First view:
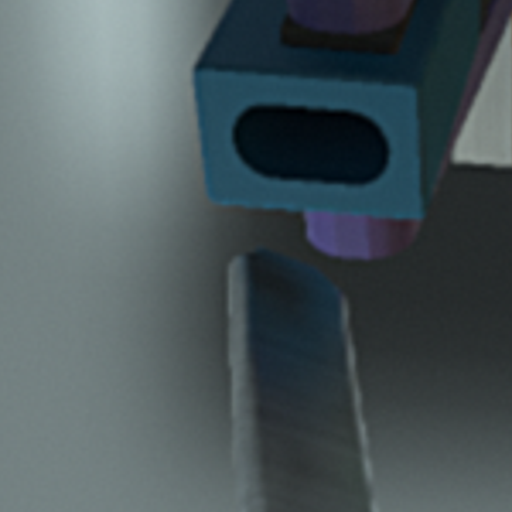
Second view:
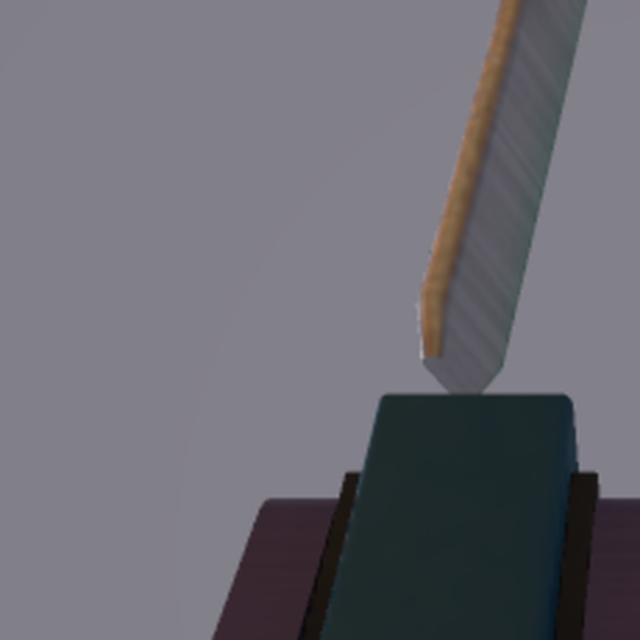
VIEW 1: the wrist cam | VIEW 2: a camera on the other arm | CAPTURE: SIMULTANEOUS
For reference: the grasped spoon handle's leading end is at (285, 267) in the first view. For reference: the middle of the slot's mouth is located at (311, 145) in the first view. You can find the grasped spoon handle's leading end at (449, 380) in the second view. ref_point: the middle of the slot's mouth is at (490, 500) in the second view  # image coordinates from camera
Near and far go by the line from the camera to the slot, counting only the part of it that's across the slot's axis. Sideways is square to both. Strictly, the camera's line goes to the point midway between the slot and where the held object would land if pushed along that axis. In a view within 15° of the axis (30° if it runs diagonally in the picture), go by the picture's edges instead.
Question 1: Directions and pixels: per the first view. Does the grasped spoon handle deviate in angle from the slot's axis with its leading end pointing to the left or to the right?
Left
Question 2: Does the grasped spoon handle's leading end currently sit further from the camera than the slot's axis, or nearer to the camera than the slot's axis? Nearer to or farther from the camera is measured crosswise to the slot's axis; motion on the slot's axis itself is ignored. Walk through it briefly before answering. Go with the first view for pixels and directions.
The first view: leading end at (285, 267), slot at (311, 145)
The second view: leading end at (449, 380), slot at (490, 500)
Let g be the gap along the axis, d the offset away from the first view's camera, and s the offset to the right in the first view
s ≈ 1.7 mm
In the first view it looks 9.1 mm out along the axis: 0.46 g + 0.89 d - 0.01 s = 9.1
In the second view it looks 7.8 mm out along the axis: 0.68 g - 0.44 d + 0.59 s = 7.8
Solving: g = 12.5 mm, d = 3.8 mm
So: Further
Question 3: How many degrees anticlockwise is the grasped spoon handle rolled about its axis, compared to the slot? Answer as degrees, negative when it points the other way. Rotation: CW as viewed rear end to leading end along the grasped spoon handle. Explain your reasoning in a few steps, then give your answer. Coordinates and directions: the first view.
Across its leading end, its midline runs from (251, 254) to (319, 280)
Matched to the slot, that would run from (249, 268) to (321, 266)
So it's rolled about 24° clockwise
So: -24
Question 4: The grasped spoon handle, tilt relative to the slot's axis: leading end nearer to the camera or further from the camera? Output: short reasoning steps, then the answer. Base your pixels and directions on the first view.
Leading end at (285, 267)
30 mm back along its center line: (302, 444)
If it were straight, that would be at (197, 485)
The difference has a component of 70.8 px nearer to the camera
At about 12.3 px/mm, that's 70.8 / 12.3 = 5.8 mm
Its rear end leans asin(5.8 / 30) = 11° that way, so its leading end points further from the camera
So: Further
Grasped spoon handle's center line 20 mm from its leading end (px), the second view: (500, 176)
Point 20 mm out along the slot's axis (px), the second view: (519, 317)
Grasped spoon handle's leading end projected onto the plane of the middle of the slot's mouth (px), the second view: (425, 499)
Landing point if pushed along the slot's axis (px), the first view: (315, 194)
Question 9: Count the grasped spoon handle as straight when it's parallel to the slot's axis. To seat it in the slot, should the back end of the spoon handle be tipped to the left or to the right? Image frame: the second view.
left
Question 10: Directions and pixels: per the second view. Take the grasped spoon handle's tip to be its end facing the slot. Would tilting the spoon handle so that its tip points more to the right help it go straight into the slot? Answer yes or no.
yes
